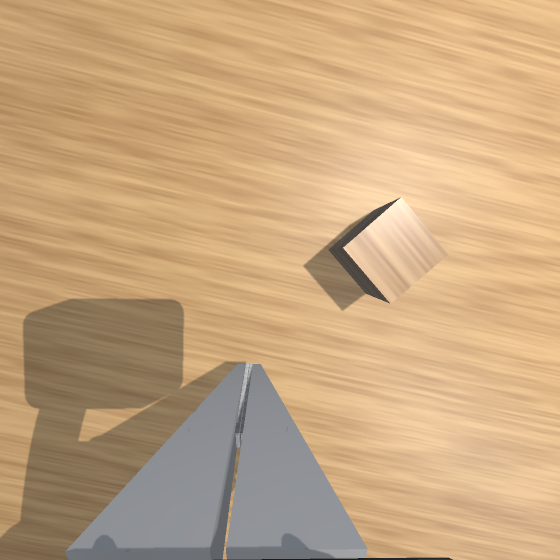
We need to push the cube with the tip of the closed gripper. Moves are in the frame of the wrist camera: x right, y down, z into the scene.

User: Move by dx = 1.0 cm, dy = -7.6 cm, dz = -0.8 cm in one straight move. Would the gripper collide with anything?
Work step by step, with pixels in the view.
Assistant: Path of the gripper's tip: (249, 369) to (273, 170)
Height above the table: 1.5 cm to 1.6 cm
Nothing is in the way.
Answer: No.

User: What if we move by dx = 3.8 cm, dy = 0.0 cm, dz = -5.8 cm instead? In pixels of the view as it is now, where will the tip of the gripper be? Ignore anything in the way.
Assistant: (415, 471)

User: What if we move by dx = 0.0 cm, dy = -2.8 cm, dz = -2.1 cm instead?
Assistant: (242, 304)

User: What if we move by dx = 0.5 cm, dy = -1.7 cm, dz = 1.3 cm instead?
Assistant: (263, 321)

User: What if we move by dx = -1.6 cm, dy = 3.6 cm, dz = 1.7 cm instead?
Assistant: (218, 434)

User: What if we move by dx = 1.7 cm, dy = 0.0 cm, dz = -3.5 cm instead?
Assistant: (299, 411)

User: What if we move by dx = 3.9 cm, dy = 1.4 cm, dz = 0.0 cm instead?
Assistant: (347, 404)

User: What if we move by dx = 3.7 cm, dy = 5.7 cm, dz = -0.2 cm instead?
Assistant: (341, 515)
